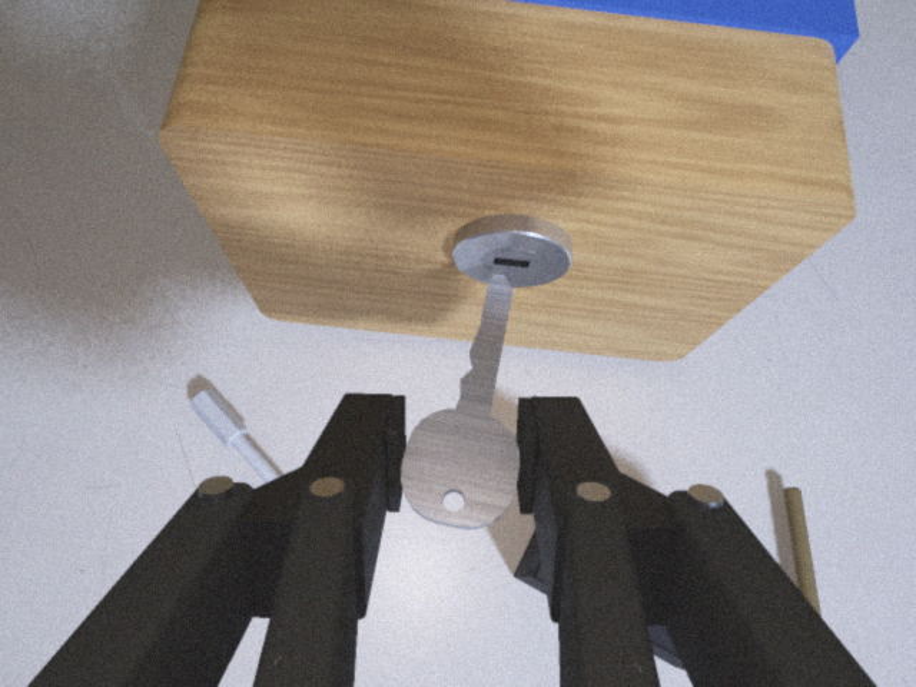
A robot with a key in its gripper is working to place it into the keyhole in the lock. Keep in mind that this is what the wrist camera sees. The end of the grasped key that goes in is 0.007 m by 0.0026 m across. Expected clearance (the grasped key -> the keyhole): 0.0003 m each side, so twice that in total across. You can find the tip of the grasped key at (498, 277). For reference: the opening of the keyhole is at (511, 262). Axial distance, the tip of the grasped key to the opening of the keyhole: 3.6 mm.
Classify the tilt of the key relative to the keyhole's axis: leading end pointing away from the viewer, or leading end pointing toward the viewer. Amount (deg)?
away, 4.4 degrees
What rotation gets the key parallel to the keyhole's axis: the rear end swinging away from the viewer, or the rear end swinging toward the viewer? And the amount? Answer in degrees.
away, 4.4 degrees
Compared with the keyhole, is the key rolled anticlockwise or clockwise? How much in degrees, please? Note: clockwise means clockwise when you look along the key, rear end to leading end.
anticlockwise, 3.4 degrees
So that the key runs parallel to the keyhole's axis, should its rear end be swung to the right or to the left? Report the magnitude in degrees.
right, 6.1 degrees
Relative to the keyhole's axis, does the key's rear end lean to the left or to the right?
left
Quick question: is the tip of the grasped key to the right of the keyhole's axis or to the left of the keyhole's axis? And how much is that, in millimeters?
left, 2.4 mm
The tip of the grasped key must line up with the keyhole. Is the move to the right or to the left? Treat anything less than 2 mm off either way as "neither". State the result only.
right
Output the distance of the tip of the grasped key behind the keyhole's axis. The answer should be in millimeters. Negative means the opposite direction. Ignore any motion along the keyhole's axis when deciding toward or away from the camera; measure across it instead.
+0.1
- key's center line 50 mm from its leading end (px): (450, 517)
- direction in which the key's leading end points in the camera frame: [0.20, -0.89, 0.40]
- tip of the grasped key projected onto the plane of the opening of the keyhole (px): (500, 262)
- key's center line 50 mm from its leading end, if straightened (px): (480, 524)
